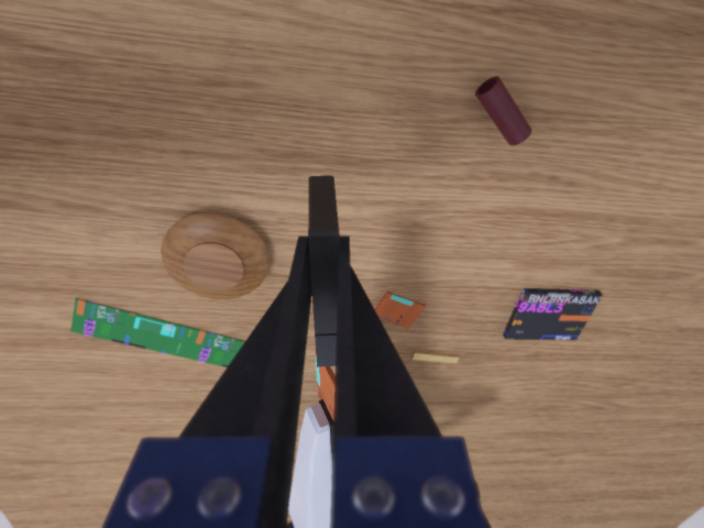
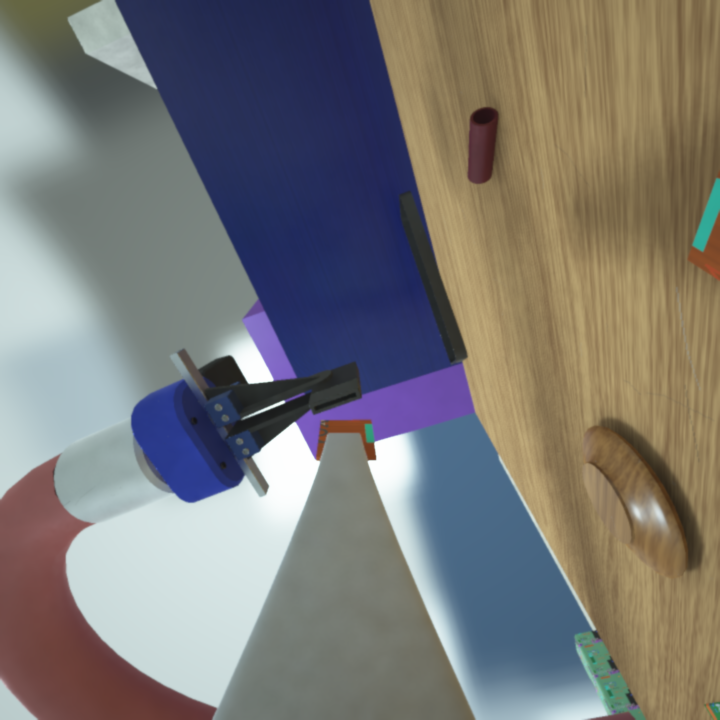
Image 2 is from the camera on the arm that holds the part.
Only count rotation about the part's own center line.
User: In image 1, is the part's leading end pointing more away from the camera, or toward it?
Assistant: toward

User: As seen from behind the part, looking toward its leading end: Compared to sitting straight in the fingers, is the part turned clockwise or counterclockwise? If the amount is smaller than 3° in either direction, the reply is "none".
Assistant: none

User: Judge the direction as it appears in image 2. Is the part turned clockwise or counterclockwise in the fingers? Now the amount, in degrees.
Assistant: 0°
